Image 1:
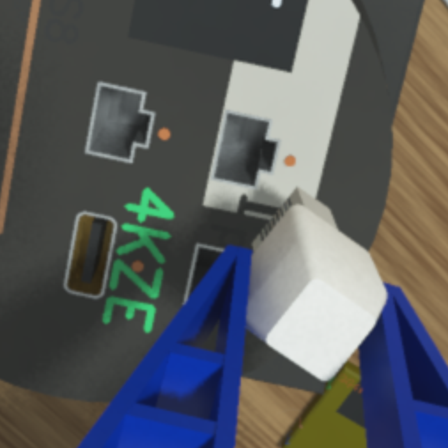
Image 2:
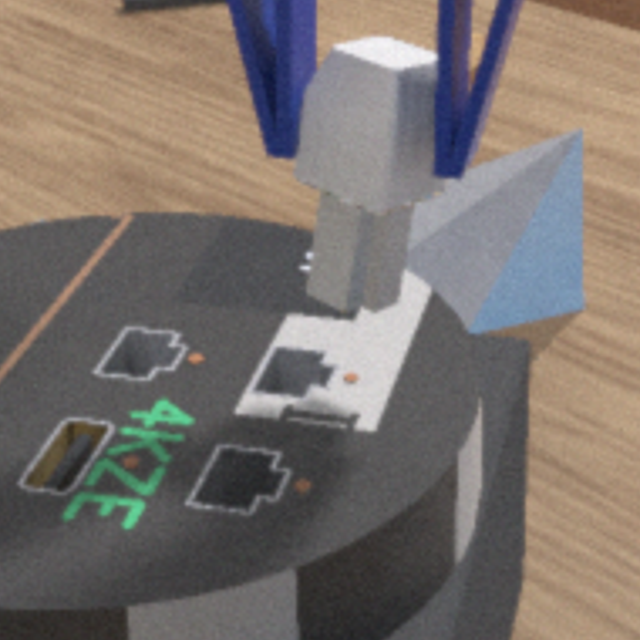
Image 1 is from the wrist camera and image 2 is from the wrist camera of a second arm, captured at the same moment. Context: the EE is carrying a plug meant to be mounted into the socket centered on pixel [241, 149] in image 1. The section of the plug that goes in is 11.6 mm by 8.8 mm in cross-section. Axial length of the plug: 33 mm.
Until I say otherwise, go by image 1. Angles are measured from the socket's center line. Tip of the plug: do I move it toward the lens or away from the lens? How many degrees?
Toward the lens, 5°
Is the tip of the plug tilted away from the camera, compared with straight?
Yes
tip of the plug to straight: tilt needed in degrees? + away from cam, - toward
-5°
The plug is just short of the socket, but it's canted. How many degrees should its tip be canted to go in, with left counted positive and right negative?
-8°
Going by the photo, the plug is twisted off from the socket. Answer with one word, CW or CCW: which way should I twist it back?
CCW
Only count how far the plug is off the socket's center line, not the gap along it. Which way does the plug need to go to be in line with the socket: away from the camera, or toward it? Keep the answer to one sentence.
It needs to go toward the camera.
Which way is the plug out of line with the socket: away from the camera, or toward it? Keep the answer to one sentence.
It is out of line away from the camera.
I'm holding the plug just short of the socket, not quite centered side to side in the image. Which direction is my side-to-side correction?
Leftward.
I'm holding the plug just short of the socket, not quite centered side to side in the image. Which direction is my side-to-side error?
Rightward.
